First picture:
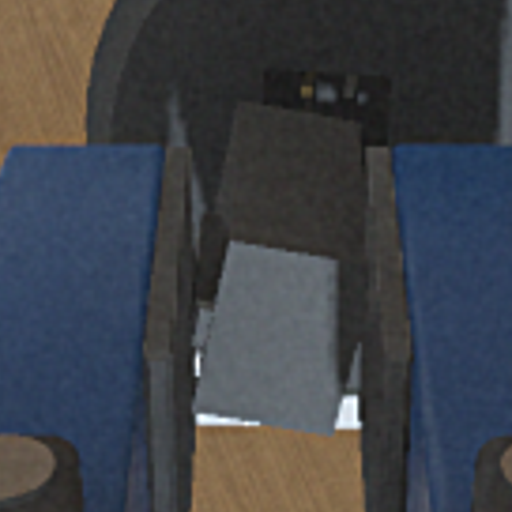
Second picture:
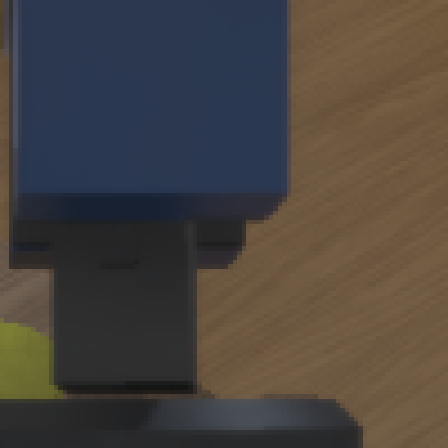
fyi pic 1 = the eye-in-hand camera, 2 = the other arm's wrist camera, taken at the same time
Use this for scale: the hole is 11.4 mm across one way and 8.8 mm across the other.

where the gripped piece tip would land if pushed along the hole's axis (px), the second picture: (126, 398)
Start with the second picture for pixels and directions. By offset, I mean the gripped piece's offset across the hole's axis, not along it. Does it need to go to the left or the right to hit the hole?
left
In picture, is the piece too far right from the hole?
Yes
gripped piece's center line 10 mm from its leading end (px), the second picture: (125, 271)
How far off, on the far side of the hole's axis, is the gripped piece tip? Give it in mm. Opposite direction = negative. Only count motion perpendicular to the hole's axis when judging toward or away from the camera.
-2.7
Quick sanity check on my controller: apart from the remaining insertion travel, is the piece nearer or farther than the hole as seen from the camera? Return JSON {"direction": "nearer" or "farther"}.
{"direction": "nearer"}
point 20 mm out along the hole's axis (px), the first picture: (298, 295)
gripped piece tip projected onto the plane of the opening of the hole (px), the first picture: (283, 174)
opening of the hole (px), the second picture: (95, 398)
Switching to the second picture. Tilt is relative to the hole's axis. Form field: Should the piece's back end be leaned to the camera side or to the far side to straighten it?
The back end should be leaned 6° to the camera side.
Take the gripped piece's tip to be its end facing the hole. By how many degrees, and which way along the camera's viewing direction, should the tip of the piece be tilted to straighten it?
6° away from the camera
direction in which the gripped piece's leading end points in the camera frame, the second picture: [0.00, 1.00, -0.08]
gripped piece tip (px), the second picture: (126, 391)
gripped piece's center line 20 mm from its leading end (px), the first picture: (282, 332)
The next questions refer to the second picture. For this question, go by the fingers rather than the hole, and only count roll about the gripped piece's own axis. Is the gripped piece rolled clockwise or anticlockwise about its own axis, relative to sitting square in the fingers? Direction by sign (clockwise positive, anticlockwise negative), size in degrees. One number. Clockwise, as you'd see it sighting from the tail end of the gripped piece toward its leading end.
12
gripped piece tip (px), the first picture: (282, 178)
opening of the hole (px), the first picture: (324, 146)
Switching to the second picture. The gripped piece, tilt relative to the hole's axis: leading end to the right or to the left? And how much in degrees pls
0°
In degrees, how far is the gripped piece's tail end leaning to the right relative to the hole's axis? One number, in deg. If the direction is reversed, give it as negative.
0
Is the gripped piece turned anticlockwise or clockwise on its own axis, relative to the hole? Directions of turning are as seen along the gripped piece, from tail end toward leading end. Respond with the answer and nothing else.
clockwise
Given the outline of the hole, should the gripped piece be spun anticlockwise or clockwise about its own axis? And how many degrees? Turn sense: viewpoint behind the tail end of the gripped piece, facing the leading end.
anticlockwise, 10°
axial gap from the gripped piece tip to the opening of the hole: 0.6 mm
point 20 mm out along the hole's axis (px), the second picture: (94, 160)
